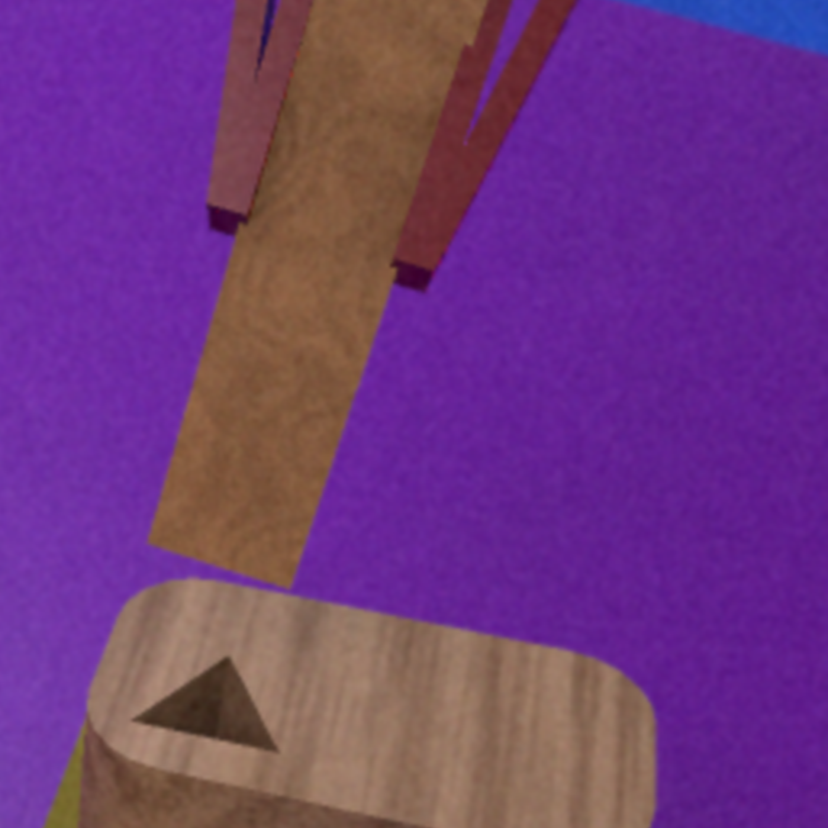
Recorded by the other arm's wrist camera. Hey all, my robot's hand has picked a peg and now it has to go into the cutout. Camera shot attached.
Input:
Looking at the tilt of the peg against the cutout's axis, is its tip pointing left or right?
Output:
left
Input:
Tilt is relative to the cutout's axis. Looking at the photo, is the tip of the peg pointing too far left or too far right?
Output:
It's pointing too far left.
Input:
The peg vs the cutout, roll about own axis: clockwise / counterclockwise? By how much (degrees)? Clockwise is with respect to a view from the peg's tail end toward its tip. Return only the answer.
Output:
clockwise, 2°
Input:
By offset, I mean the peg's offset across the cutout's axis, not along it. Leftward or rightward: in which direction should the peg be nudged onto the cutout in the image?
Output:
Rightward
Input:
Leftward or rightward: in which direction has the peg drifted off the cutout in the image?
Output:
Leftward
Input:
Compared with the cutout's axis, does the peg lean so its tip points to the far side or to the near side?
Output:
near side
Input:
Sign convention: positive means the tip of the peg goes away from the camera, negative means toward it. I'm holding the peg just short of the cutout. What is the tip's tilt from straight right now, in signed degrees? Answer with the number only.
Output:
-24
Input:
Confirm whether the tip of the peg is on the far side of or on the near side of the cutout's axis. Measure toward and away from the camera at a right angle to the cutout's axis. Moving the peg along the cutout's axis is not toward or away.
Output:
far side
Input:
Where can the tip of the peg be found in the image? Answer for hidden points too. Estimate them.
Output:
[223, 559]
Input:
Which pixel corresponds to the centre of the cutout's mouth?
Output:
[212, 708]
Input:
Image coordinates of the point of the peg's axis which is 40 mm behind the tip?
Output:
[366, 103]
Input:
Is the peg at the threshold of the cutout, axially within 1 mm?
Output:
no
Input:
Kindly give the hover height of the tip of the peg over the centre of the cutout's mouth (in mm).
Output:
17 mm
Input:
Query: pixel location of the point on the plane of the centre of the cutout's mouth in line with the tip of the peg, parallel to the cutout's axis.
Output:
[203, 691]
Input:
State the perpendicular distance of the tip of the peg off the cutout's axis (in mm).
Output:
3 mm
